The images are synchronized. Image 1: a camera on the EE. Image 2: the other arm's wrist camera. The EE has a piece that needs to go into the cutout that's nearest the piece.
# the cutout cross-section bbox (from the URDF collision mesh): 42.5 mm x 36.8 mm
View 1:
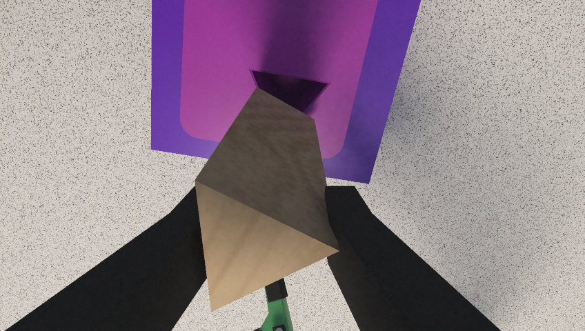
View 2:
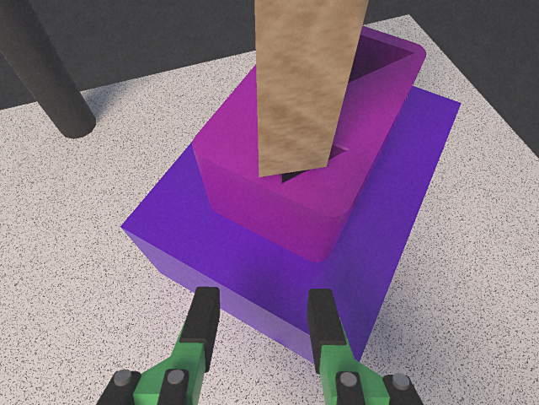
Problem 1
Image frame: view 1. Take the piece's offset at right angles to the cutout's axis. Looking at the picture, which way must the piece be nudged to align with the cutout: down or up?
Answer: Up
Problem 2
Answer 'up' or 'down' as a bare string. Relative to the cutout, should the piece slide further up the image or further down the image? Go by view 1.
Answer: up
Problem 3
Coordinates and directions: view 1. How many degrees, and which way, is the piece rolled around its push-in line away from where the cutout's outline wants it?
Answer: 20° clockwise.
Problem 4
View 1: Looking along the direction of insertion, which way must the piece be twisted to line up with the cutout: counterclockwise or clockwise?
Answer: counterclockwise
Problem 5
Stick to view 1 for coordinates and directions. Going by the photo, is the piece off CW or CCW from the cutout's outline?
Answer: It's off 20° CW.
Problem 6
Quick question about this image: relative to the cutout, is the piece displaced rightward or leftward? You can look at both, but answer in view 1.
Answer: It's displaced leftward.
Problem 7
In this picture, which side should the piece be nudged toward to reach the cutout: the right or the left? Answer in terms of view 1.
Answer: It should be nudged toward the right.
